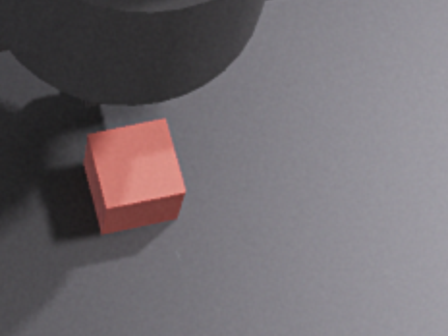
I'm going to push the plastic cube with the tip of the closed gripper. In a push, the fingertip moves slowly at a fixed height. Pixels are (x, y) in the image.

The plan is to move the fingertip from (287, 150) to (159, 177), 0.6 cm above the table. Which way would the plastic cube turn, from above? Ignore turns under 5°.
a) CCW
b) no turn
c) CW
b
